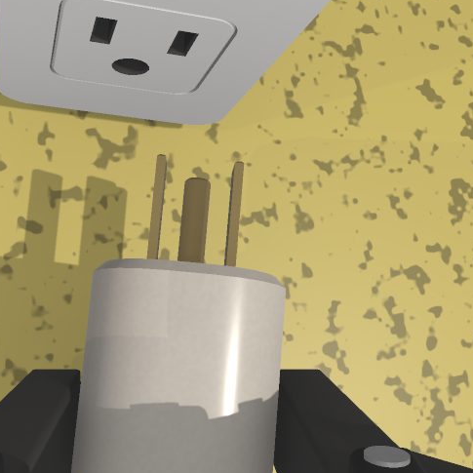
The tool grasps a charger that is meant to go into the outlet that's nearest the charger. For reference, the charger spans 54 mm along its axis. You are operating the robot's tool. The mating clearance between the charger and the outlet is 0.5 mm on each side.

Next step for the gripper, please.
Tilt the charger's rear end 3 degrees right, pivoting on its tip. Roll it 14 degrees clockwise, as seen from its rear end. Shift the charger 11 mm left and 9 mm to the near side. Then guide it straight in.
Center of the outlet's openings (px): [137, 52]
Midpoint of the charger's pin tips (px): [199, 171]
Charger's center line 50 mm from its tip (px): [172, 464]
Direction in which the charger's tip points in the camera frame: [0.09, -0.99, 0.13]
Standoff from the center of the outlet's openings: 17 mm
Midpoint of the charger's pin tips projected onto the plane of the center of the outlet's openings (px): [202, 78]
